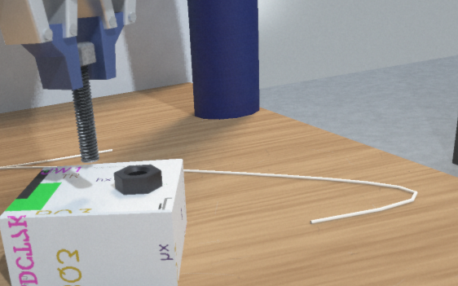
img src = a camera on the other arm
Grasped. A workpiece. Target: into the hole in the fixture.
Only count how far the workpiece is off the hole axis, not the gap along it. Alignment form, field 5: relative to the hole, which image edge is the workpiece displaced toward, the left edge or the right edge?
Left edge
